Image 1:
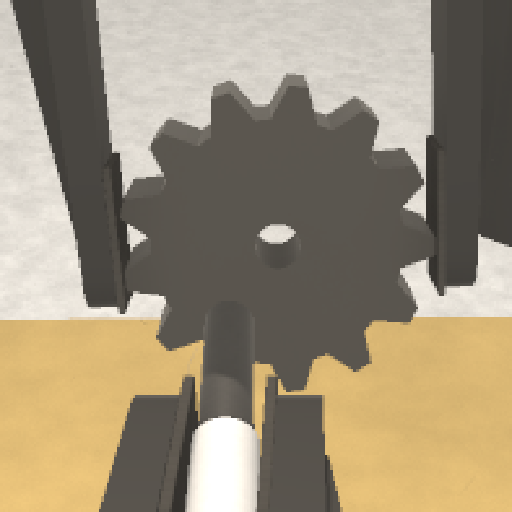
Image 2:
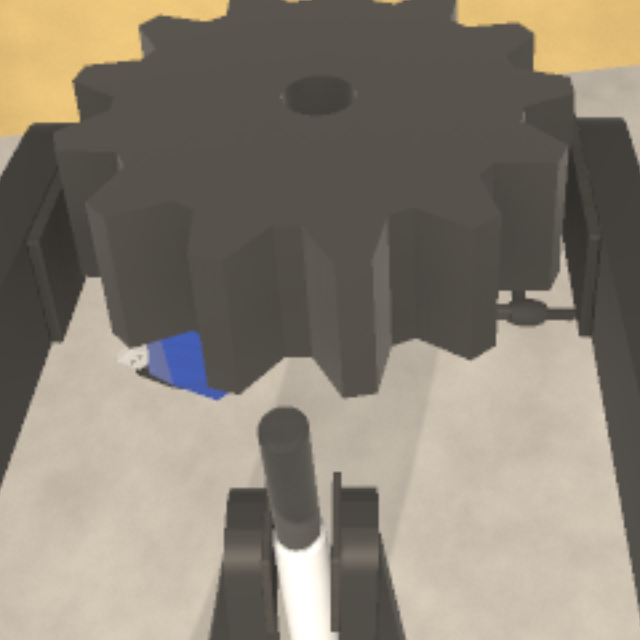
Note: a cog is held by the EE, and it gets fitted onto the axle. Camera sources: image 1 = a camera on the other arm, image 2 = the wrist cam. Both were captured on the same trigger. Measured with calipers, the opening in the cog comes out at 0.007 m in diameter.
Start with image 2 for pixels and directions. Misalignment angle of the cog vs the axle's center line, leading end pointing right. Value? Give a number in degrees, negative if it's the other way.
-1
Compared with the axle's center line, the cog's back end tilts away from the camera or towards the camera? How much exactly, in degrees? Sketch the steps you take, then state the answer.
If it were straight, the cog would be seen about 40° from end-on
It's seen about 51° from end-on
Its back end leans 51 - 40 = 11° away from the camera, so its leading end points towards the camera
So: away, 11°
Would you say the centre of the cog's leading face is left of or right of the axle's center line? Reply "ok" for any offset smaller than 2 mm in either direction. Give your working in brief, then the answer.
Leading end at [327, 216], axle at [282, 426]
Gap along the axis ≈ 30.8 mm
Pushed straight on, it lands at [341, 384]
Its miss has a component of 63.0 px right
Scale that way ≈ 8.58 px/mm
Offset = 63.0 / 8.58 = 7.3 mm
So: right
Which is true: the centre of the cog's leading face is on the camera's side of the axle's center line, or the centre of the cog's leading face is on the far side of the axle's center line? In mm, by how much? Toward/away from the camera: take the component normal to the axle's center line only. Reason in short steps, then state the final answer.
Image 2: leading end at [327, 216], axle at [282, 426]
Image 1: leading end at [278, 246], axle at [229, 319]
Let g be the gap along the axis, d the offset away from image 2's camera, and s the offset to the right in image 2
s ≈ 7.3 mm
In image 2 it looks 19.1 mm out along the axis: 0.51 g + 0.86 d - 0.04 s = 19.1
In image 1 it looks 11.3 mm out along the axis: 0.5 g - 0.86 d - 0.06 s = 11.3
Solving: g = 30.8 mm, d = 4.3 mm
So: far side, 4.3 mm
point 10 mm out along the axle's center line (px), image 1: [230, 281]
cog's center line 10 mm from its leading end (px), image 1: [276, 230]
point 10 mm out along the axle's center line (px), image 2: [275, 378]
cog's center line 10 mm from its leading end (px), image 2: [321, 135]
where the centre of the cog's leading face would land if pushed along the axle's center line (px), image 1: [283, 353]
